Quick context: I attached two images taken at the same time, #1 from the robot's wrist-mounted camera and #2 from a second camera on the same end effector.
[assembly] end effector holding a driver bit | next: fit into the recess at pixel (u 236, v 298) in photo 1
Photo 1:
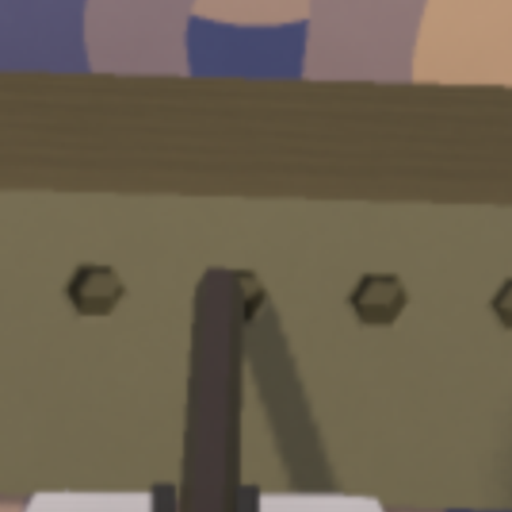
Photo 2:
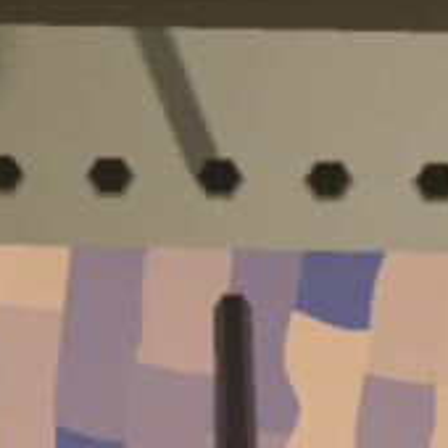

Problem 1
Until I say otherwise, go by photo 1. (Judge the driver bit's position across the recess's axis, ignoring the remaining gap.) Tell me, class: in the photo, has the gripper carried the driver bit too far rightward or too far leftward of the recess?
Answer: It has carried it too far leftward.

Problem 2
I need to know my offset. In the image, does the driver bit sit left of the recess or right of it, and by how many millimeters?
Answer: Left of it, 1.2 mm

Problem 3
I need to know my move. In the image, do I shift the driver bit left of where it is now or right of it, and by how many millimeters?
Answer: Right of it, 1.2 mm

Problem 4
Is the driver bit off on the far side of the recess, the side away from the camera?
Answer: No

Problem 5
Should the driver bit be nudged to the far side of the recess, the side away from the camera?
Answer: Yes
